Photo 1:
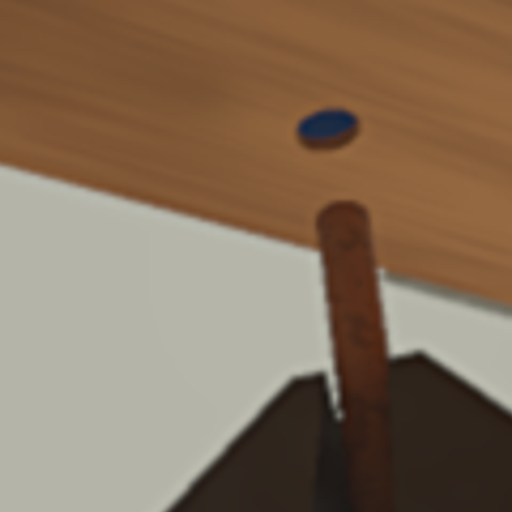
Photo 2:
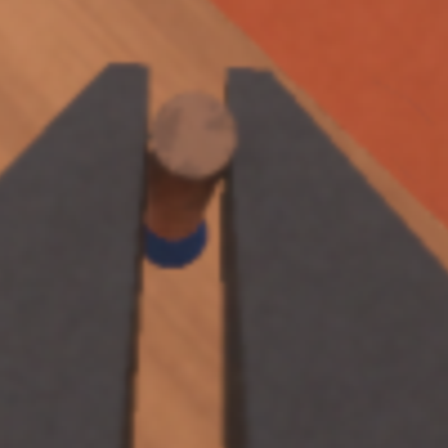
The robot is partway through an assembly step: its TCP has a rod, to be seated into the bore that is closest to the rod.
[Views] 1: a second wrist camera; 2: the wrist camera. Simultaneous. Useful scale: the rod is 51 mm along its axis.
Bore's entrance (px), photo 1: [328, 130]
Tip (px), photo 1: [343, 219]
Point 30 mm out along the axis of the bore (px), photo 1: [370, 346]
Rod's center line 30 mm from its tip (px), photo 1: [371, 432]
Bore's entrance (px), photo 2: [171, 232]
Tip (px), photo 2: [173, 208]
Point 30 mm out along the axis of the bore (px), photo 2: [170, 146]
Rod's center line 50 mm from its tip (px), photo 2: [193, 135]
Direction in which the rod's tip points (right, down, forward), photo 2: [0.01, 0.31, 0.95]
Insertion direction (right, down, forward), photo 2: [0.04, 0.46, 0.89]
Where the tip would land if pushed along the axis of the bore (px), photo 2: [173, 243]
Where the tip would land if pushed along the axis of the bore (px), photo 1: [324, 124]

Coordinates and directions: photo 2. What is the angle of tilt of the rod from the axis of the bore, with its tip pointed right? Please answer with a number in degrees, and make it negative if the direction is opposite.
-1.6

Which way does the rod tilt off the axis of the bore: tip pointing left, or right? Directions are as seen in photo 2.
Left

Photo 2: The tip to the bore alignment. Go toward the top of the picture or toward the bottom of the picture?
Up

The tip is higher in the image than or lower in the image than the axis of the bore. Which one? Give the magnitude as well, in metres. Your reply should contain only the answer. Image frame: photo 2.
Lower, 0.001 m

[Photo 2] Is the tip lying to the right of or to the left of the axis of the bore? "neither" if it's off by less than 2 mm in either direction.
neither

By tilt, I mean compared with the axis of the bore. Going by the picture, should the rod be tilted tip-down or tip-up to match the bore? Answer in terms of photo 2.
tip-down

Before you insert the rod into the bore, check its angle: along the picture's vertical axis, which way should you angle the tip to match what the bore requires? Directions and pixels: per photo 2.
Down

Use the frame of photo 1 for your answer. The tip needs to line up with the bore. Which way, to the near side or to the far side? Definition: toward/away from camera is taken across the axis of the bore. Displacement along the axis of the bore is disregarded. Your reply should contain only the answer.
Far side

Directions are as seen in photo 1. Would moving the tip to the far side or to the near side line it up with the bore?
Far side
